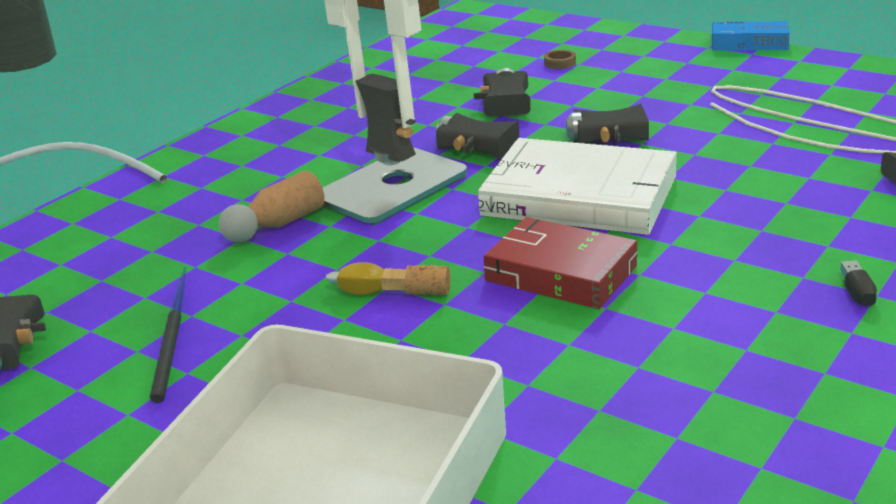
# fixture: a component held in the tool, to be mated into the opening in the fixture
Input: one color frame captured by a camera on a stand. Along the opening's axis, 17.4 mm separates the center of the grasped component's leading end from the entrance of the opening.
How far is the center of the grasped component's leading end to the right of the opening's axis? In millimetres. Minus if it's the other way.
-2.4

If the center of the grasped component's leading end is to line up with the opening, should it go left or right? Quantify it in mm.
2.4 mm right

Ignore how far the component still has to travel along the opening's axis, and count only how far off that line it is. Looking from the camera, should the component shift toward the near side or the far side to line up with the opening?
Far side

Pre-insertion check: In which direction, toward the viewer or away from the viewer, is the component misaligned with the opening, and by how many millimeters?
Toward the viewer, 13.7 mm

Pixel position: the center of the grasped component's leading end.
(391, 161)

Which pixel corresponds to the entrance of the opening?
(397, 176)

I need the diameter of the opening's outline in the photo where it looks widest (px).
31

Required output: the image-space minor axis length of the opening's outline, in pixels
13

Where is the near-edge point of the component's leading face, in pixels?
(392, 165)

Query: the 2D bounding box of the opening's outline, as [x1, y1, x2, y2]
[381, 170, 412, 183]

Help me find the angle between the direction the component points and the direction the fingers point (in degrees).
0

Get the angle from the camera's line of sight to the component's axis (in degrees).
66

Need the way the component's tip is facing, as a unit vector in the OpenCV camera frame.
[0.10, 0.87, 0.49]

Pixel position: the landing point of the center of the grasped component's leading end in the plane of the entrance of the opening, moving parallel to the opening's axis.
(394, 186)
